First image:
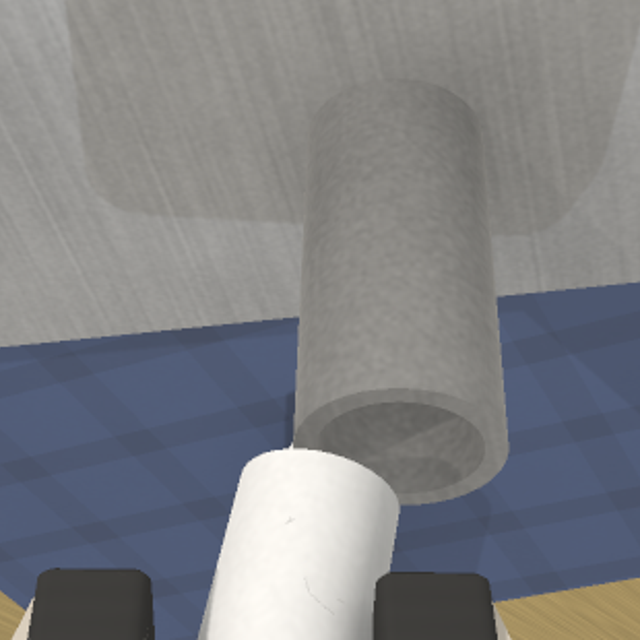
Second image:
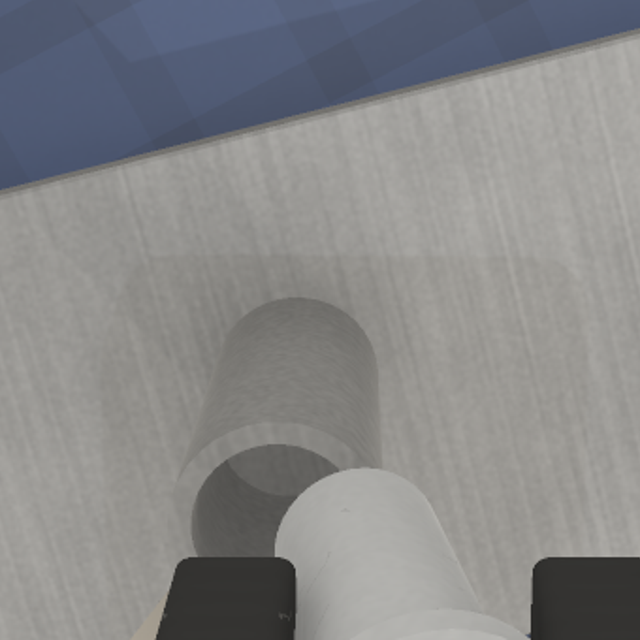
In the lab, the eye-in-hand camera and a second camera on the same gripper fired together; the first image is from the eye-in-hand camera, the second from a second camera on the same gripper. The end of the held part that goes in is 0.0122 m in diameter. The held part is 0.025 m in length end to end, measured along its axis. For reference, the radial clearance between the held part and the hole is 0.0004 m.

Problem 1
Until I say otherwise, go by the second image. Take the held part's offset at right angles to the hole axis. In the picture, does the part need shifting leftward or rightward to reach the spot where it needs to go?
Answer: It needs shifting leftward.
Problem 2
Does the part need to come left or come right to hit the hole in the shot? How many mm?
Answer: Left, 6.1 mm
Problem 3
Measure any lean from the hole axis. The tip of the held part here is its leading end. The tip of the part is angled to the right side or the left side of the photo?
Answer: It is angled to the left side.
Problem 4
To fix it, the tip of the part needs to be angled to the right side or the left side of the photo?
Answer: It needs to be angled to the right side.
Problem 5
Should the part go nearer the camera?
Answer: No
